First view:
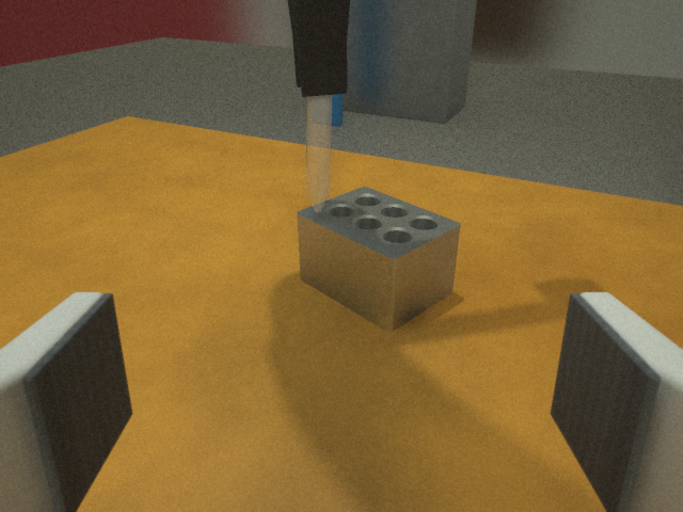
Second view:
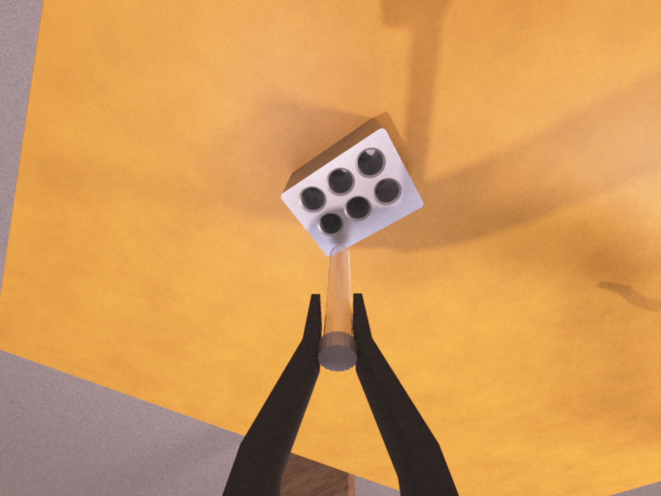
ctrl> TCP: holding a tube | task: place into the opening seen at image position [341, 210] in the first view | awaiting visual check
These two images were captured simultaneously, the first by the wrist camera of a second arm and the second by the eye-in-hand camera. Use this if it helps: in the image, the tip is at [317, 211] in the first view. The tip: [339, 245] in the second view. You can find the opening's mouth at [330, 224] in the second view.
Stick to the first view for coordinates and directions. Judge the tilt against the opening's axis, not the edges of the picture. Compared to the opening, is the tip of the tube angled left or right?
Left.

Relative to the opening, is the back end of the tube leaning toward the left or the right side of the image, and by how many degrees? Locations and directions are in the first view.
Toward the right side, 2 degrees

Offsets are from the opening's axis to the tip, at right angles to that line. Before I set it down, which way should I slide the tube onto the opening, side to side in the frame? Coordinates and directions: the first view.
Right

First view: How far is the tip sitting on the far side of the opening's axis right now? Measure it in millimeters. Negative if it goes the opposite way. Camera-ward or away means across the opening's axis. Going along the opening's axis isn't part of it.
-9

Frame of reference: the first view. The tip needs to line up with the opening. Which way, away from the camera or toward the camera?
away

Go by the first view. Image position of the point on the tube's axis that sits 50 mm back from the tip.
[318, 129]

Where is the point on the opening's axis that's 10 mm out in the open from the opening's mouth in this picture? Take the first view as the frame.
[341, 195]

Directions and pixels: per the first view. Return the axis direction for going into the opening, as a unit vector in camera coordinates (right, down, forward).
[0.00, 0.87, 0.50]

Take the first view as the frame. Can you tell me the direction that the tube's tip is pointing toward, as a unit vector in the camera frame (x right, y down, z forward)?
[-0.03, 0.88, 0.47]

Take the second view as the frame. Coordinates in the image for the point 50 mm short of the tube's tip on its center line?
[339, 286]

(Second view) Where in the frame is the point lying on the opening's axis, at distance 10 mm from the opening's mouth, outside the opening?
[330, 231]

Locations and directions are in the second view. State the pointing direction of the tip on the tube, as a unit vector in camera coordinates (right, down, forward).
[0.04, -0.49, 0.87]

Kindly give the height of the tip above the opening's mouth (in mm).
4 mm

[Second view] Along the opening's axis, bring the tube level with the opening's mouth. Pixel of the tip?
[339, 243]

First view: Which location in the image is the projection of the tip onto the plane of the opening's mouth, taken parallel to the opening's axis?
[318, 216]

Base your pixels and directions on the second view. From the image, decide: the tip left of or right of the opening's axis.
right

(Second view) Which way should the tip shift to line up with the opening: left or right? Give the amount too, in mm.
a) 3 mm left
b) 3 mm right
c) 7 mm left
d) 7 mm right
c

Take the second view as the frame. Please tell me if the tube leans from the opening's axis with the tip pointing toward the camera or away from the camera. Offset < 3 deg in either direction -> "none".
none

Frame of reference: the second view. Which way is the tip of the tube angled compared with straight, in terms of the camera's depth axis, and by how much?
Away from the camera, 2°
